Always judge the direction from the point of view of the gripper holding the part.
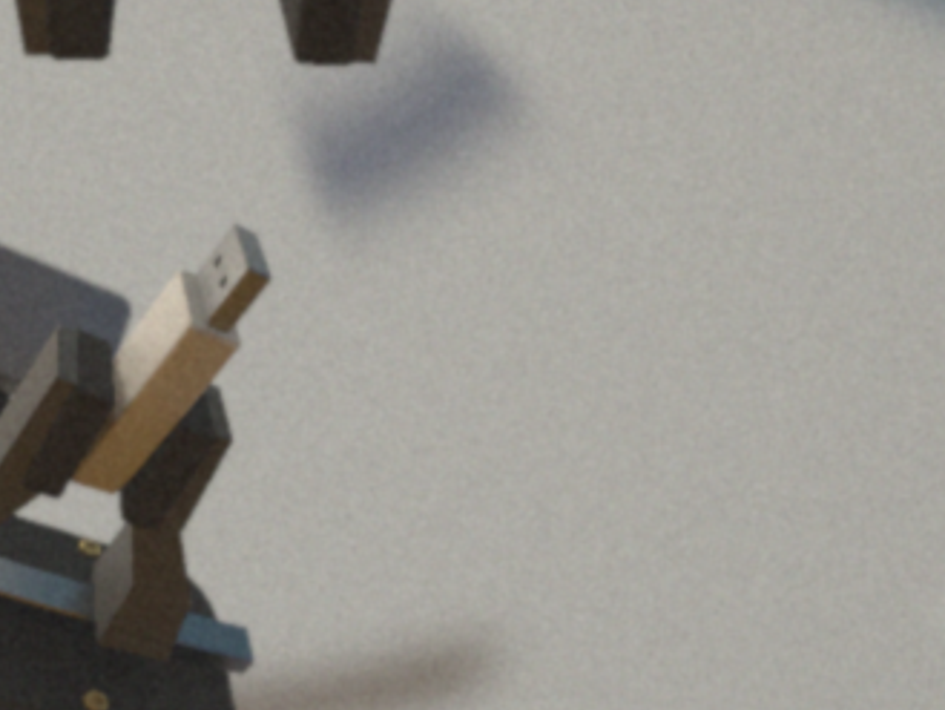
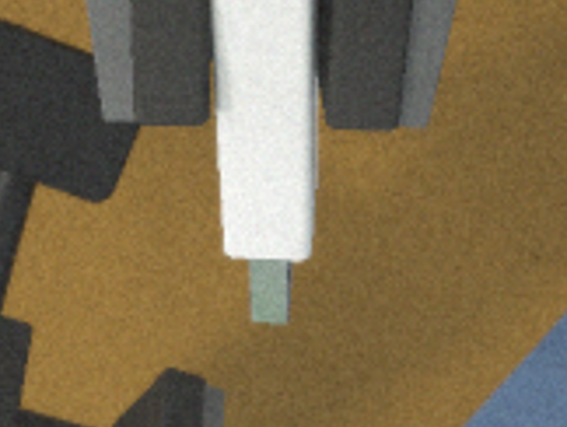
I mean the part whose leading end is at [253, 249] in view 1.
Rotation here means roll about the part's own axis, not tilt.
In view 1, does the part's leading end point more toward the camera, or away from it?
toward
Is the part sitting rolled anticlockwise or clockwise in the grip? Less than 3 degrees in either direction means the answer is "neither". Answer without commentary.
clockwise
